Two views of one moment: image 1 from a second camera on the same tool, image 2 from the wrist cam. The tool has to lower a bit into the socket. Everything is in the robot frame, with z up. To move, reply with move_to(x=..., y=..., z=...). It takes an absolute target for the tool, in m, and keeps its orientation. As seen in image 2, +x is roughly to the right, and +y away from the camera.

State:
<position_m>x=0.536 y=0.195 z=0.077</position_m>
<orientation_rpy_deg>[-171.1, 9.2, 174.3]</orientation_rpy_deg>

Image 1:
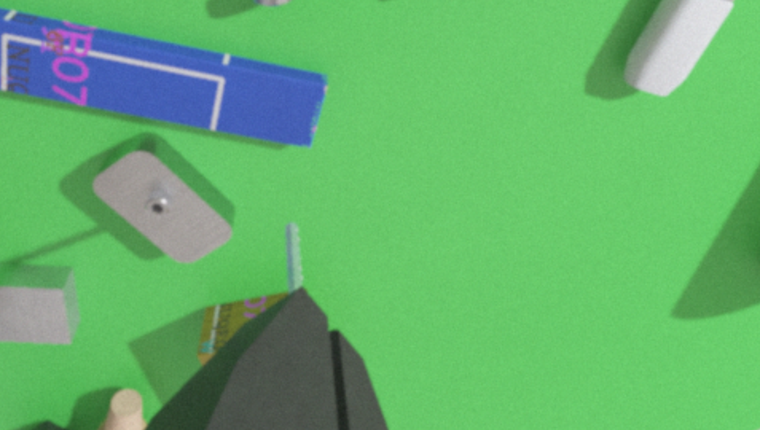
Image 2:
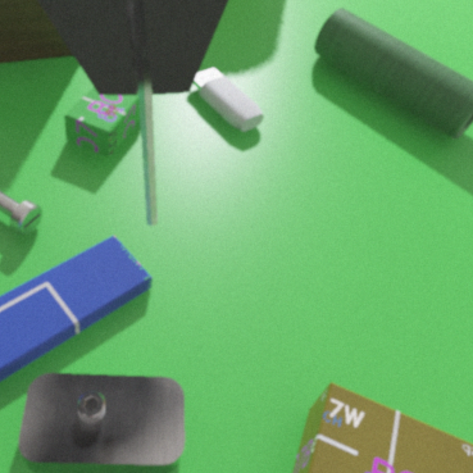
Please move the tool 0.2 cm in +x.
move_to(x=0.538, y=0.195, z=0.077)

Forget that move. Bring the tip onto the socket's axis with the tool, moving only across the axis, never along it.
move_to(x=0.521, y=0.156, z=0.077)
